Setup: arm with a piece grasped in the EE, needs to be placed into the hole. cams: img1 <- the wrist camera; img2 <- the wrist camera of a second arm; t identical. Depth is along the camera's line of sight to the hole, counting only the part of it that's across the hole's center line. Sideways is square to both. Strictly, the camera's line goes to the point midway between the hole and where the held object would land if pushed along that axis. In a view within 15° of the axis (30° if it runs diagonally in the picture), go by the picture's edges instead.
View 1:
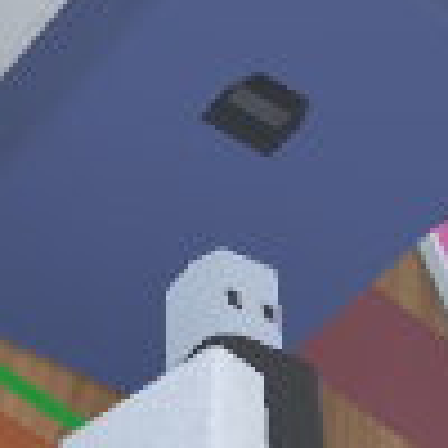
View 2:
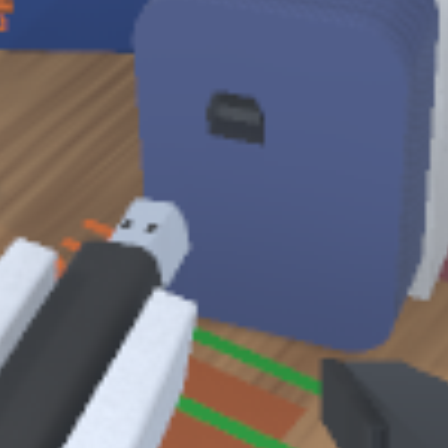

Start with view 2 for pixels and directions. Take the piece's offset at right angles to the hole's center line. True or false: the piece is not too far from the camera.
False

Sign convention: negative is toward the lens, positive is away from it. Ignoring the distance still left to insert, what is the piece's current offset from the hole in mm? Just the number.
4

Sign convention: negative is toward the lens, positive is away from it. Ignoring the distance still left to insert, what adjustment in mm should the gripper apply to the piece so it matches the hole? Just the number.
-4

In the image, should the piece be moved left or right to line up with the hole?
Right

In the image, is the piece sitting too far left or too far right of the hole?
Left

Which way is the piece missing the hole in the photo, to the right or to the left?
It's missing it to the left.
